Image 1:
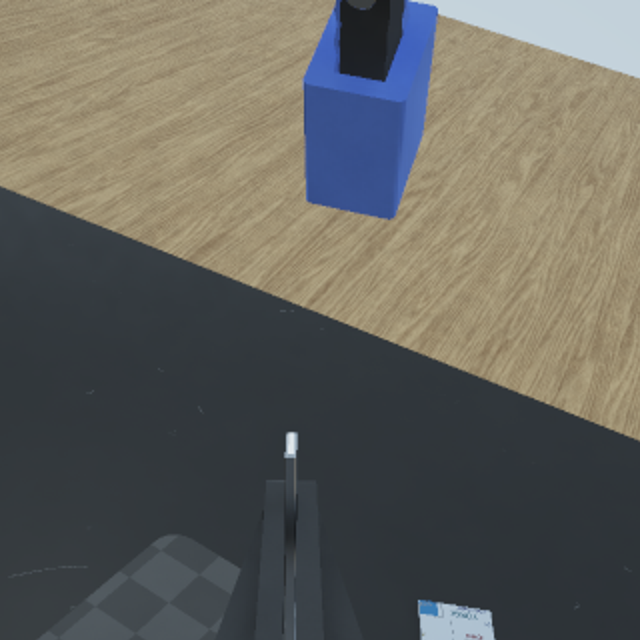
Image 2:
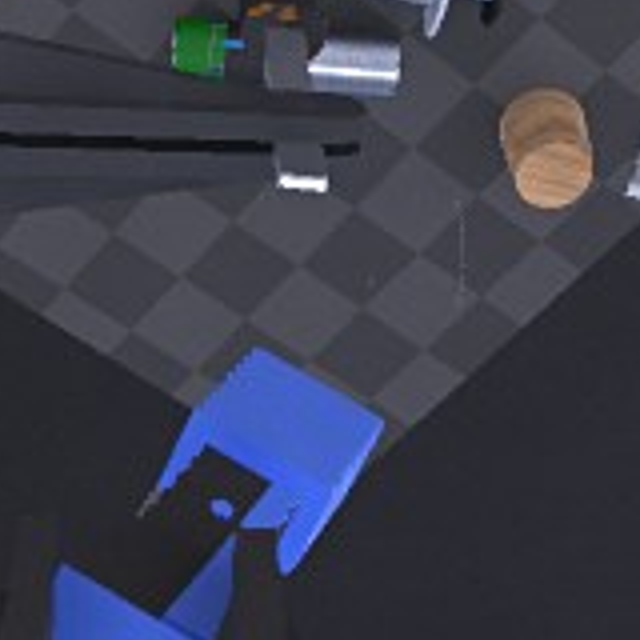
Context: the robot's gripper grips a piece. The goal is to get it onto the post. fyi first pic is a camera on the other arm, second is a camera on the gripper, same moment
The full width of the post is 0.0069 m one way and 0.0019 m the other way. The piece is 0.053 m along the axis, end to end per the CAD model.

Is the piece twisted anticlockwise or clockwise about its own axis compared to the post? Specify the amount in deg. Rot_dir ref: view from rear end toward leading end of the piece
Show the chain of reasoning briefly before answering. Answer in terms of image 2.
Across its leading end, its midline runs from [235, 386] to [364, 461]
Matched to the post, that would run from [230, 403] to [370, 444]
So it's rolled about 16° clockwise
So: Clockwise, 16°
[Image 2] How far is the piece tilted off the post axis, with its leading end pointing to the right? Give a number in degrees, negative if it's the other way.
21
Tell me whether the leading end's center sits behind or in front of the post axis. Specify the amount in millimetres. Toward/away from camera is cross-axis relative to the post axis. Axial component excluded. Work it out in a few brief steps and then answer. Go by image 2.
Image 2: leading end at [299, 423], post at [302, 183]
Image 1: leading end at [365, 166], post at [291, 443]
Let g be the gap along the axis, d the offset away from image 2's camera, and s the offset to the right in image 2
s ≈ -3.6 mm
In image 2 it looks 27.1 mm out along the axis: 0.37 g + 0.93 d + 0.02 s = 27.1
In image 1 it looks 38.0 mm out along the axis: 0.78 g + 0.14 d + 0.61 s = 38.0
Solving: g = 49.8 mm, d = 9.4 mm
So: Behind, 9.4 mm
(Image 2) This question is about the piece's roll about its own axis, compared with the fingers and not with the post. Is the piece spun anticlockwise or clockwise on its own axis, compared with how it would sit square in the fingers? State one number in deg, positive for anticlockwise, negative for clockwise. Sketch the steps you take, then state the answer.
Across its leading end, its midline runs from [235, 386] to [364, 461]
Square in the fingers, that would run from [229, 408] to [371, 439]
So it's rolled about 20° clockwise
So: -20
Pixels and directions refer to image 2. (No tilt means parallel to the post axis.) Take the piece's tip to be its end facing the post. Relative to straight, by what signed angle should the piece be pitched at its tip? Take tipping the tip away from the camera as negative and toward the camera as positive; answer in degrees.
+7°
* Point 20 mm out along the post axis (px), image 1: [291, 346]
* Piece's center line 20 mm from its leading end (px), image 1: [372, 38]
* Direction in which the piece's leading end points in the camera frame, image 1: [0.02, 0.45, 0.89]
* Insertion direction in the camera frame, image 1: [-0.01, 0.75, 0.66]
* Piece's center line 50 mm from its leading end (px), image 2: [128, 629]
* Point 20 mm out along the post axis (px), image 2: [309, 242]
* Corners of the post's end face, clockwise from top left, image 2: [280, 176], [326, 181], [324, 191], [278, 185]
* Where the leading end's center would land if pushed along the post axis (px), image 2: [283, 250]
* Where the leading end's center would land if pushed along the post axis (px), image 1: [348, 448]
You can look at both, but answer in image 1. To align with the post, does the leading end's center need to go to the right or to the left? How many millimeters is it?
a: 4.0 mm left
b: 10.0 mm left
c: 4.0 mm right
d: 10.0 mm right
b
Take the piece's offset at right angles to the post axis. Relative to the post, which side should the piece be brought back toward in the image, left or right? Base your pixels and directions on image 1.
Left
